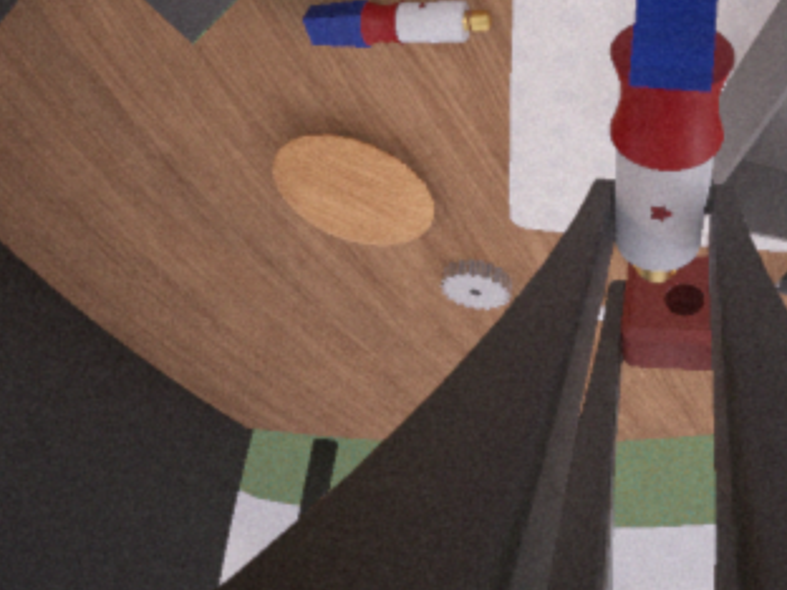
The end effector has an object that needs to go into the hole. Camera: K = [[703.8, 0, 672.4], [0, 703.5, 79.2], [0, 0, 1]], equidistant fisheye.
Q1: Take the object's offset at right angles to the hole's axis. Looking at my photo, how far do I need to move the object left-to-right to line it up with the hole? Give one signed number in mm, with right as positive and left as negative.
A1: +7 mm
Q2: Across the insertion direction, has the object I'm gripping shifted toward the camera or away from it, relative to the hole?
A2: It has shifted toward the camera.
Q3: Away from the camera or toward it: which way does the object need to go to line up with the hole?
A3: away
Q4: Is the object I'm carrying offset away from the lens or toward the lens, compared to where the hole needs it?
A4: It's offset toward the lens.
